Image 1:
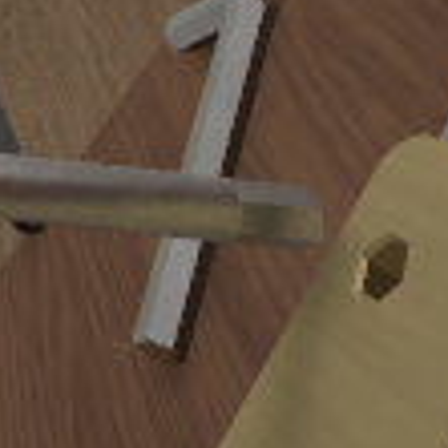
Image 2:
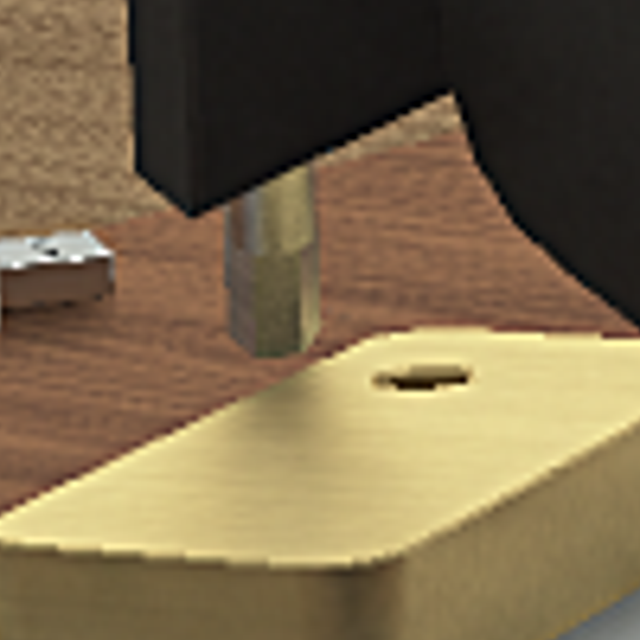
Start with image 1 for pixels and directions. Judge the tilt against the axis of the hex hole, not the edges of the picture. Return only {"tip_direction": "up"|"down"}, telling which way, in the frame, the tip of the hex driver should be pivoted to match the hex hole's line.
{"tip_direction": "down"}
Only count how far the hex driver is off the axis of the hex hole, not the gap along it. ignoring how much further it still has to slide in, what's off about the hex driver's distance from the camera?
it's too far
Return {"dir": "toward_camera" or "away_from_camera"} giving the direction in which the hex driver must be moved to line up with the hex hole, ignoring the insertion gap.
{"dir": "toward_camera"}
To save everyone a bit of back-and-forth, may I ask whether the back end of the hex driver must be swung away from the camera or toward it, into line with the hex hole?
Away
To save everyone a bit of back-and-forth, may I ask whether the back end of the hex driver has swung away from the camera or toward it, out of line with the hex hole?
Toward
